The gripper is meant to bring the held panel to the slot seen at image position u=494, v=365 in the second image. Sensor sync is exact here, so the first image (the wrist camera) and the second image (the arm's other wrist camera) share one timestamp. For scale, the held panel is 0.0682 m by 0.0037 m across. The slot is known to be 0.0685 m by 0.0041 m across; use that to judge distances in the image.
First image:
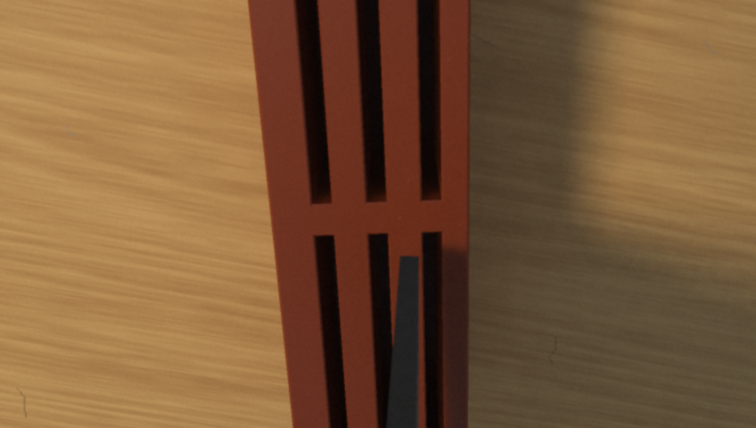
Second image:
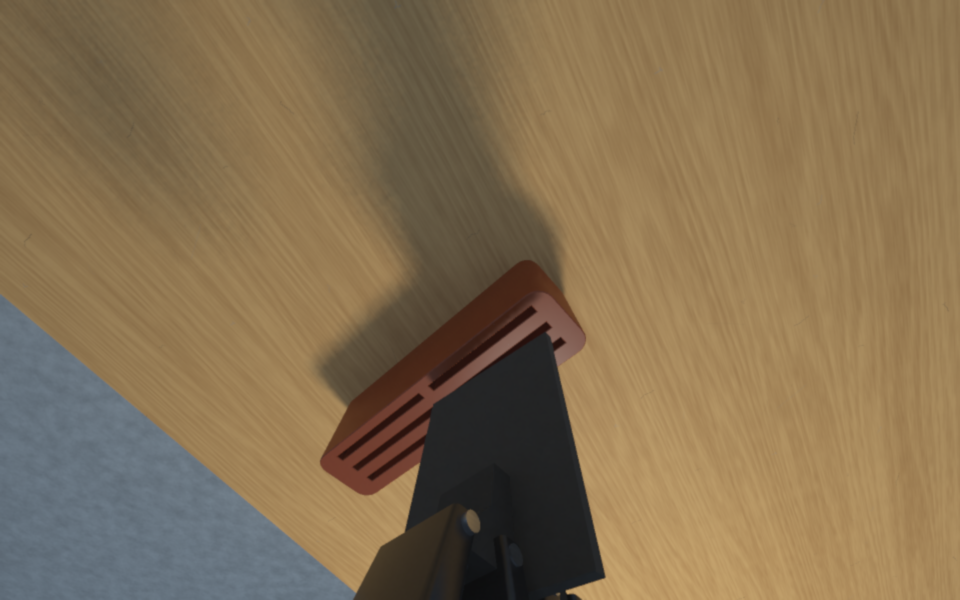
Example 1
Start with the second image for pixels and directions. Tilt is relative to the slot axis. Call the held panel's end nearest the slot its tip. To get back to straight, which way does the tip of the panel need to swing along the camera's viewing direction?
Away from the camera
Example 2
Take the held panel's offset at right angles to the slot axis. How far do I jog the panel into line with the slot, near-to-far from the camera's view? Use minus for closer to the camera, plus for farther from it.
+4.3 mm
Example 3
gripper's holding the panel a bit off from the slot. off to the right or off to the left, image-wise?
to the left
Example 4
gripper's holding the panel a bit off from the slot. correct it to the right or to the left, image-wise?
to the right
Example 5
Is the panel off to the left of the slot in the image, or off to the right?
It's off to the left.
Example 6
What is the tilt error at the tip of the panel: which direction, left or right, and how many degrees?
Right, 2°
